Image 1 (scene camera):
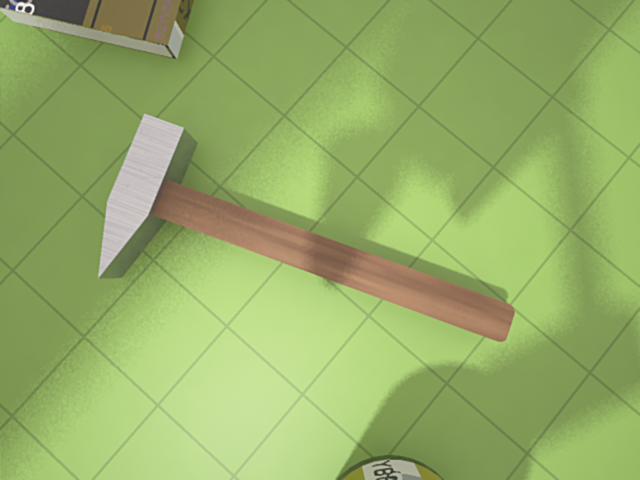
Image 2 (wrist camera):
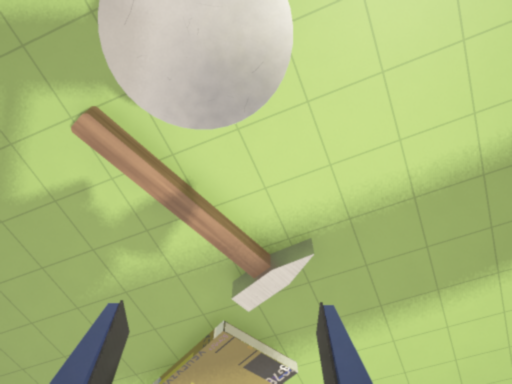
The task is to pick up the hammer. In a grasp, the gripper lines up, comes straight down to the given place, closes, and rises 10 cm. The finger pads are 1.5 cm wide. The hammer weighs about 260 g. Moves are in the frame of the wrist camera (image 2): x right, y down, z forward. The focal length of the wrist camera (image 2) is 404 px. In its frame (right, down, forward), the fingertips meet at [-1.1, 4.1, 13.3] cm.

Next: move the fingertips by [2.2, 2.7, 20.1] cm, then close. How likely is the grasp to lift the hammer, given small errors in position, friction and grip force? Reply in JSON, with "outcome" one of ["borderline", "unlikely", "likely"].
{"outcome": "likely"}

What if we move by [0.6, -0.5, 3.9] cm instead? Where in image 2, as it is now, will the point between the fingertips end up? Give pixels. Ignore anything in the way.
[244, 277]

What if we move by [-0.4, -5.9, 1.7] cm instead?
[215, 144]

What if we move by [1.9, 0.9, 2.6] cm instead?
[275, 318]

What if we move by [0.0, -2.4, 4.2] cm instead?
[230, 232]

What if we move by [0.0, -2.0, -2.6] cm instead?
[214, 270]

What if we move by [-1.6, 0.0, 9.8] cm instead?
[209, 263]

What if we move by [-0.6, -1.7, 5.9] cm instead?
[219, 242]

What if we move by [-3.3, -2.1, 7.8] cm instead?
[171, 230]
